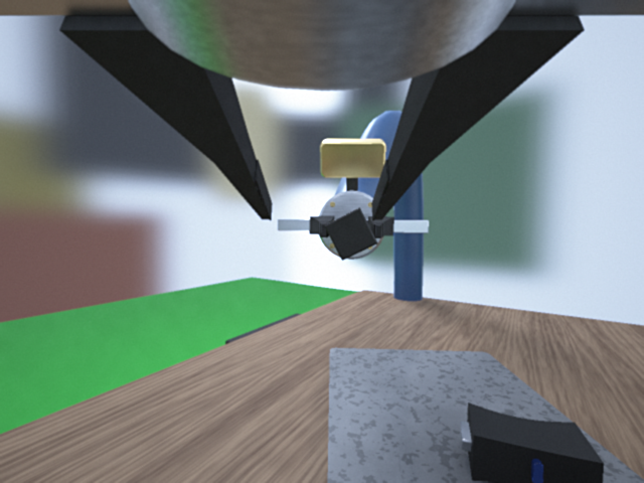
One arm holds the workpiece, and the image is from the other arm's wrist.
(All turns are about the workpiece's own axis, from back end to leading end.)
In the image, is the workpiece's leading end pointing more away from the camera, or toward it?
toward
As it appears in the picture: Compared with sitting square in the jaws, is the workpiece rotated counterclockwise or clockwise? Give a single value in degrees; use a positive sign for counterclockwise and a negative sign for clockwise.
27.6
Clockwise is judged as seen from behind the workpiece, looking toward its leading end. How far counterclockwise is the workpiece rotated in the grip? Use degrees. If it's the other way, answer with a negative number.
-27.6
